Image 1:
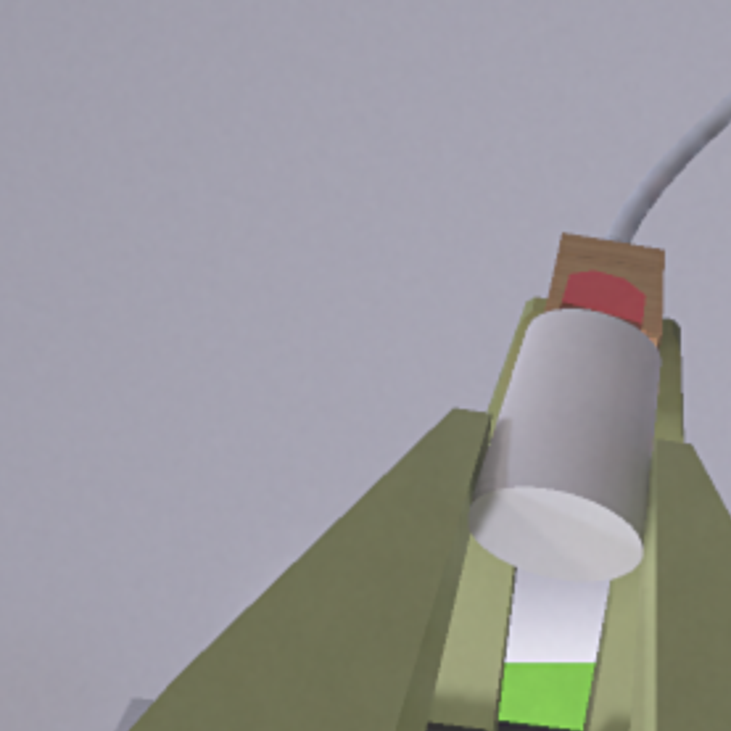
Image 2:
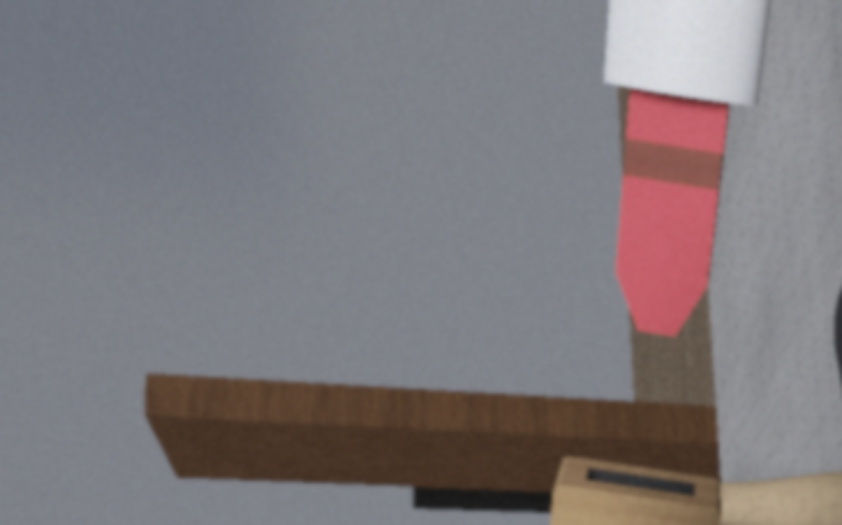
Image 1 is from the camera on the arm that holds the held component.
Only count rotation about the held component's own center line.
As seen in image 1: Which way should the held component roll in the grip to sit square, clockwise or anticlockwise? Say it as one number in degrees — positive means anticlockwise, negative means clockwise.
+6
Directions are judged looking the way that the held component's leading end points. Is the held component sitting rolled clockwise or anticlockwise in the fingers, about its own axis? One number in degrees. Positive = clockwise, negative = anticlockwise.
+6
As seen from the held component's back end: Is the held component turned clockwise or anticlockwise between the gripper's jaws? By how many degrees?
Clockwise, 6°
